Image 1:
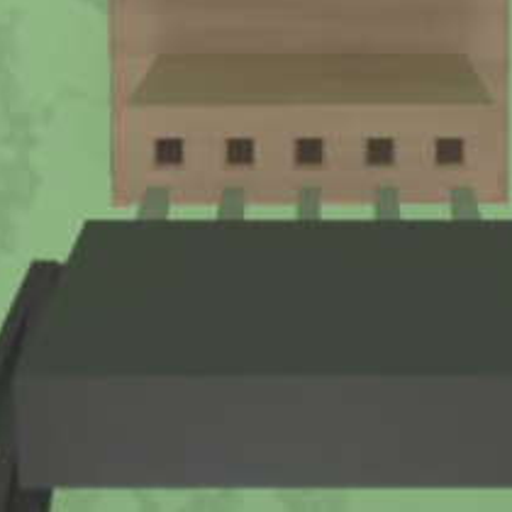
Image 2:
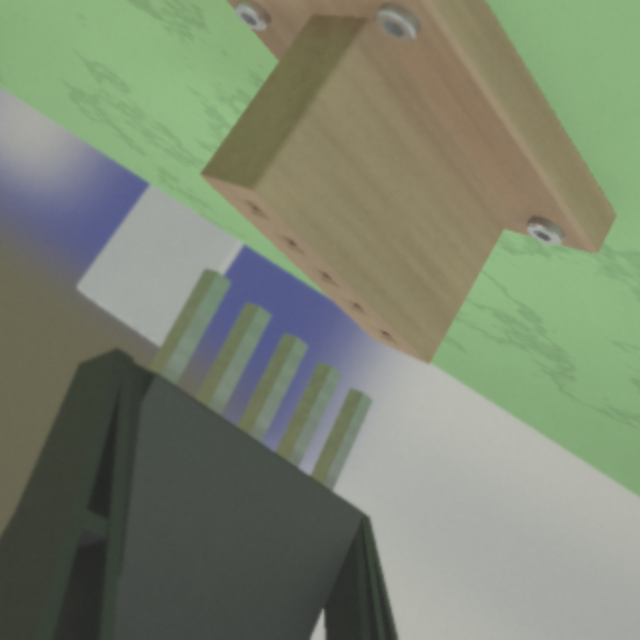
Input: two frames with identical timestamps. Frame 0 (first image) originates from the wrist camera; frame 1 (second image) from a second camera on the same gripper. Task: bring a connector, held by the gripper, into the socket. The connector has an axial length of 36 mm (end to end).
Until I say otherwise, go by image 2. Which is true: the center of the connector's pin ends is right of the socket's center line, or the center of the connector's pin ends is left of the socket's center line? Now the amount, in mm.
right, 1.3 mm
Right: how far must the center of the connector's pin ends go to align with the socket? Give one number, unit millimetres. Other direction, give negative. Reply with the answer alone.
-1.3
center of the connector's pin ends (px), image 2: (296, 339)
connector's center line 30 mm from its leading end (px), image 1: (300, 379)
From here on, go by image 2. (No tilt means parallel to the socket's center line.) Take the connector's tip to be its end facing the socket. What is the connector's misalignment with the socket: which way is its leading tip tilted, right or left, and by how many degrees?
Left, 5 degrees
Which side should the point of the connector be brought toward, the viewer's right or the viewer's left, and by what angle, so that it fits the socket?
The viewer's right, 5°
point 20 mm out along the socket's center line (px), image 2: (236, 415)
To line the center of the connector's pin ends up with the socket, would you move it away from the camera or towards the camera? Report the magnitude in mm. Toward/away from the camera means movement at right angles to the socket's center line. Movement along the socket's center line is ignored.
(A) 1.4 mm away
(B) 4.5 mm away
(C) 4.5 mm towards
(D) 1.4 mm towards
A
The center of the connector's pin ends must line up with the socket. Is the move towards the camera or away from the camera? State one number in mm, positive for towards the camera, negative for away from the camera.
-1.4
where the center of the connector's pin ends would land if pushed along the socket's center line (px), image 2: (332, 280)
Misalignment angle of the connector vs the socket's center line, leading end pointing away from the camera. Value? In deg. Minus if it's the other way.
4
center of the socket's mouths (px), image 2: (322, 276)
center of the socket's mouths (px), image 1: (309, 152)
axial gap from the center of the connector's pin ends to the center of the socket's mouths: 8.7 mm
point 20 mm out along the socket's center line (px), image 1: (307, 220)
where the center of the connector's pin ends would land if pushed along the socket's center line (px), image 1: (310, 169)
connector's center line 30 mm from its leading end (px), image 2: (174, 586)
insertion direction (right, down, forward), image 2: [0.54, -0.78, 0.31]
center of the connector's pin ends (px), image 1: (309, 197)
